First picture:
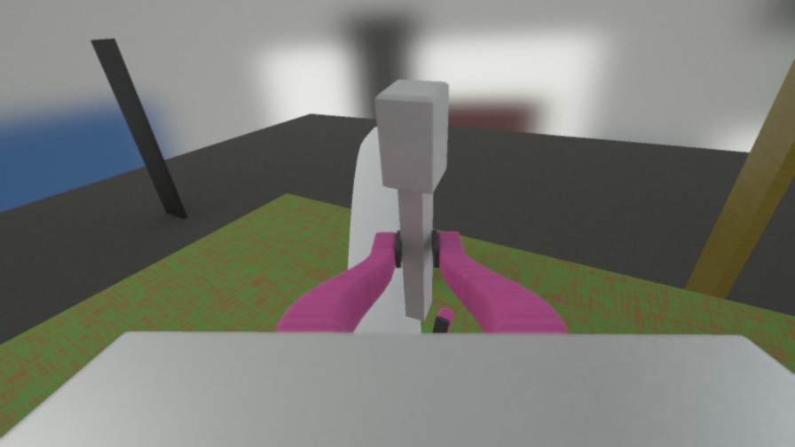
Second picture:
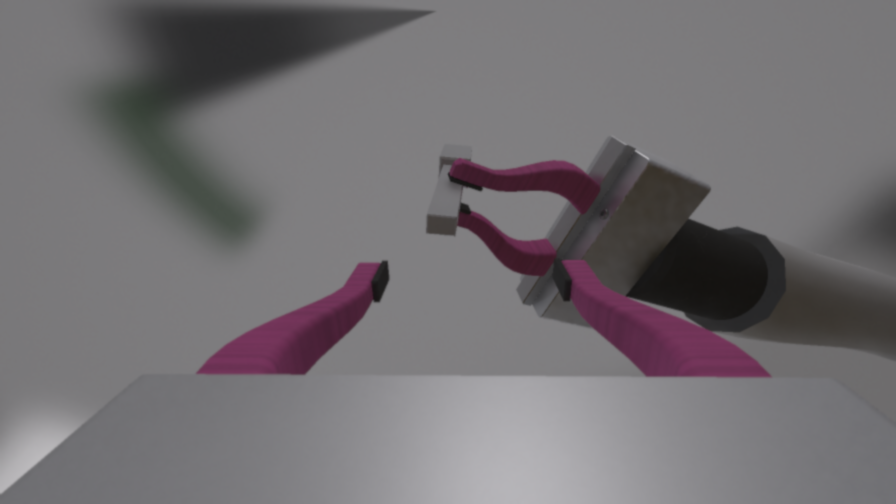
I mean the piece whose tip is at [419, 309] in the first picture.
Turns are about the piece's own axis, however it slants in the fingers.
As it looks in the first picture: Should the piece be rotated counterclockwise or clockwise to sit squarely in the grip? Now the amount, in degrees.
19 degrees counterclockwise
